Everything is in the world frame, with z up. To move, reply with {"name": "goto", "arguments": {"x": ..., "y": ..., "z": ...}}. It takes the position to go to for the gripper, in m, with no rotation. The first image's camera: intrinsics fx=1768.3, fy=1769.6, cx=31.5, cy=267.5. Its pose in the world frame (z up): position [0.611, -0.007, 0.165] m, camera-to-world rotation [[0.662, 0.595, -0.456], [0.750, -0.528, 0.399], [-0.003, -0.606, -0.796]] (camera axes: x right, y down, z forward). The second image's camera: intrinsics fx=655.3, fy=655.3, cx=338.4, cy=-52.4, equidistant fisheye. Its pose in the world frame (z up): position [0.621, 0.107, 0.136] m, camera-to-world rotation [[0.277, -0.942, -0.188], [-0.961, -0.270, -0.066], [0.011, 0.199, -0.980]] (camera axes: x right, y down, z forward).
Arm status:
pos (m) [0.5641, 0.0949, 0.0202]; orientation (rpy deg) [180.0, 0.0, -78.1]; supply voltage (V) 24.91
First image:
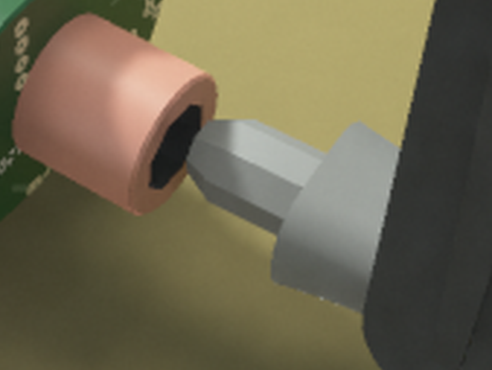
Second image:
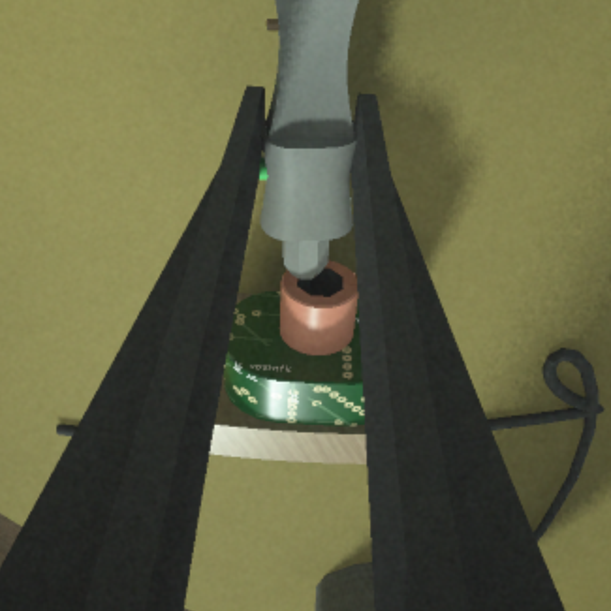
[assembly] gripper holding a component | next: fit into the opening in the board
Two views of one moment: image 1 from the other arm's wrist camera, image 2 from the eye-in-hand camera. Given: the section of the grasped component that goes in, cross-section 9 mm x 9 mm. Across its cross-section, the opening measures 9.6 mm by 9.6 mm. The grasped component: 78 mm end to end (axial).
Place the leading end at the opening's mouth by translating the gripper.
{"name": "goto", "arguments": {"x": 0.5637, "y": 0.0914, "z": 0.0224}}
